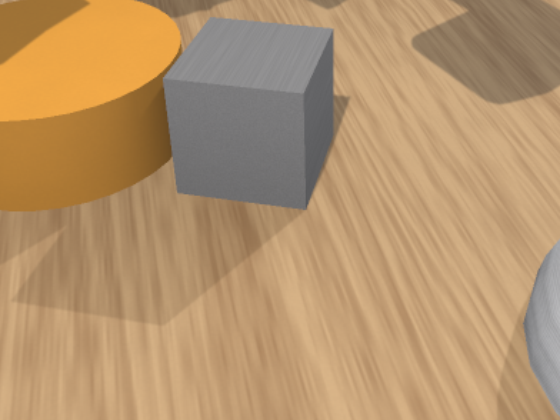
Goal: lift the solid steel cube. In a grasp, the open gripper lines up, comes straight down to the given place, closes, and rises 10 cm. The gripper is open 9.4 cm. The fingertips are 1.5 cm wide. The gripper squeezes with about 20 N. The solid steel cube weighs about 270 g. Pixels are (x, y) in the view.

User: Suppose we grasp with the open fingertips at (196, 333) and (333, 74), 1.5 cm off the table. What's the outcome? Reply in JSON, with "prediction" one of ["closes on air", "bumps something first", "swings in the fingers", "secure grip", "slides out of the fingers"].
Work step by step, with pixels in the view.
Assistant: Way in: clear.
The fingers overlap it by 1.8 cm from their tips.
Width at the pads: 3.3 cm
Once gripped, the pads press on it about 5° from head-on.
Weight: about 270 g
Center of mass: (256, 109), 1.3 cm horizontally from the middle of where it's gripped
The pads can hold that.
Answer: {"prediction": "secure grip"}
